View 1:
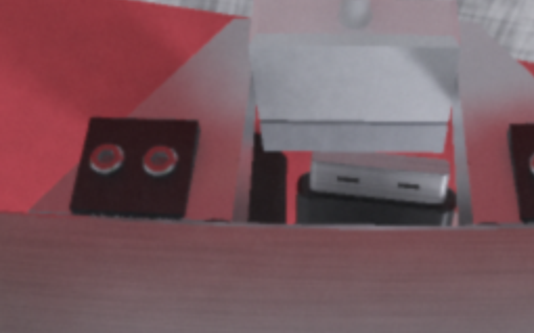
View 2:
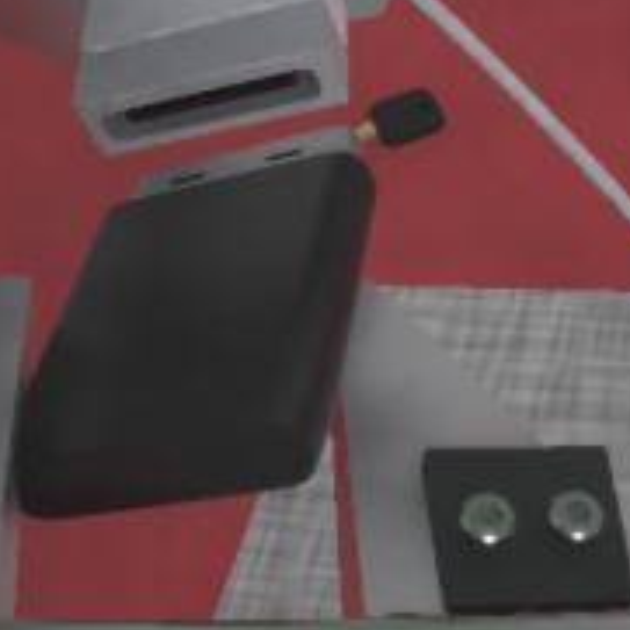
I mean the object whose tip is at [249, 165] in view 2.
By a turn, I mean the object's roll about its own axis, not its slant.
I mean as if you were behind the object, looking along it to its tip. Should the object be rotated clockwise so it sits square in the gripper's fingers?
Yes
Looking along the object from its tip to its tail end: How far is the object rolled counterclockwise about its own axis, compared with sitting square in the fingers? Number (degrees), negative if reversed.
-25
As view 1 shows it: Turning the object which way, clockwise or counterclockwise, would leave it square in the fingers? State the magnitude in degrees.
Counterclockwise, 25°
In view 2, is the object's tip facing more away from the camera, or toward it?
Away
